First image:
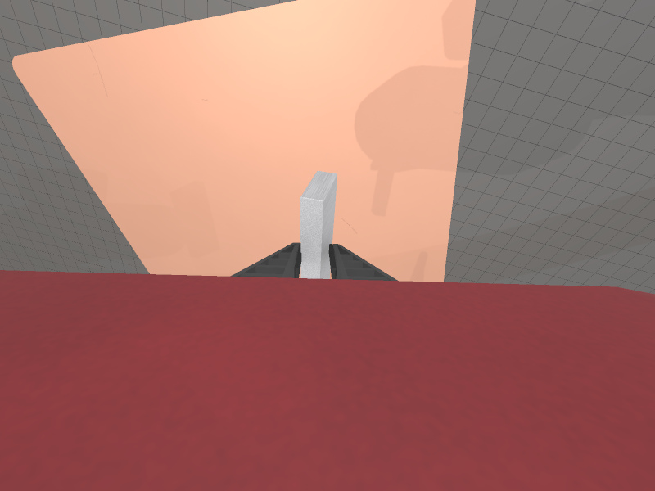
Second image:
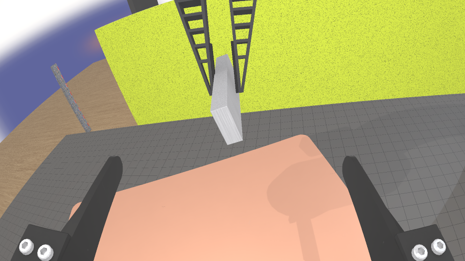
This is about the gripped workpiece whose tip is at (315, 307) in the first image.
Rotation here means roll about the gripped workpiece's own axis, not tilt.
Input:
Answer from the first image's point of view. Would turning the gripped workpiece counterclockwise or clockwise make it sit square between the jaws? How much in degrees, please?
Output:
Counterclockwise, 15 deg
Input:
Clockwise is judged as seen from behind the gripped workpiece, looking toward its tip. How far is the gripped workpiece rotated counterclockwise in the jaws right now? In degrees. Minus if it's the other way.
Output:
-15
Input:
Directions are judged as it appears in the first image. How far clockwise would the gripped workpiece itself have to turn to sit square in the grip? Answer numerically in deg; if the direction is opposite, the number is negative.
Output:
-15
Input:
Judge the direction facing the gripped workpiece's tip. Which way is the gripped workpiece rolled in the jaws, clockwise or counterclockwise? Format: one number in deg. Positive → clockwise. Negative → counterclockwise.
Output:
-15
